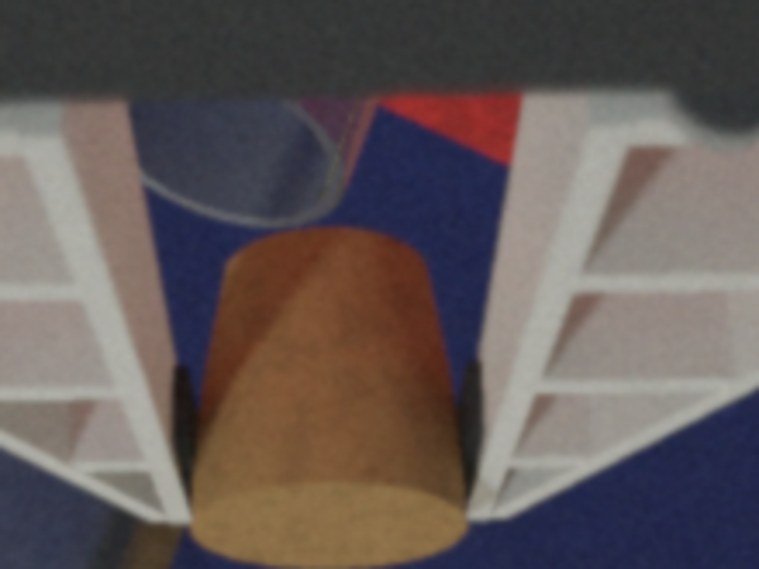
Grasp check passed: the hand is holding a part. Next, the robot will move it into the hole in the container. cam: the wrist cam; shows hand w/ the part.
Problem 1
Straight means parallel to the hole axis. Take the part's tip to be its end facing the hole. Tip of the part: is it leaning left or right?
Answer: Left.

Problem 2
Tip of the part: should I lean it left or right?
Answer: Right.

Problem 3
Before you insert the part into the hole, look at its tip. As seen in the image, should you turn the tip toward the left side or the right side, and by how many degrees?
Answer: The right side, 19 degrees

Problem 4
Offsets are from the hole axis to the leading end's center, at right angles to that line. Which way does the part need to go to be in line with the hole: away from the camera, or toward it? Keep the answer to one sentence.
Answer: It needs to go away from the camera.

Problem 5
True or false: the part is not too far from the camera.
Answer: True

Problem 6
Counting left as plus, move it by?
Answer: 13 mm
